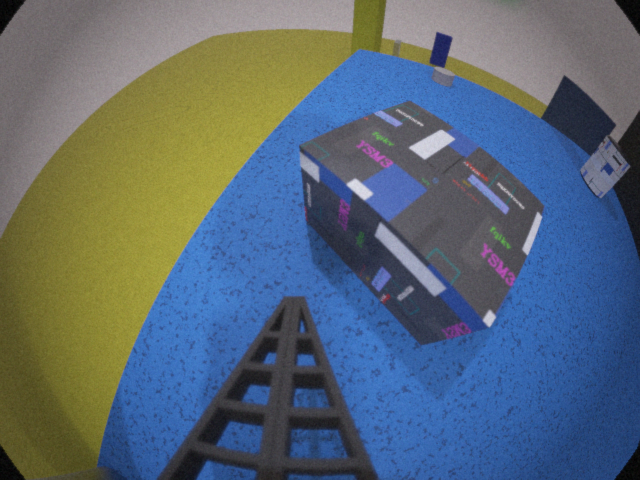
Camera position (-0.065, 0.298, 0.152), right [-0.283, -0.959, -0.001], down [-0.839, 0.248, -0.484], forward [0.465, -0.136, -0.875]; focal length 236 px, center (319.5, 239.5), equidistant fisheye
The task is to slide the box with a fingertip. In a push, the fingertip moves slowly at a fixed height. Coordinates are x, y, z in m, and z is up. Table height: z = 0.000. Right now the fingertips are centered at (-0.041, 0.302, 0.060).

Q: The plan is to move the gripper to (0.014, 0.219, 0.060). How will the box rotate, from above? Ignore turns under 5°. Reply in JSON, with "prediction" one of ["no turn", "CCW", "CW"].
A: {"prediction": "CW"}
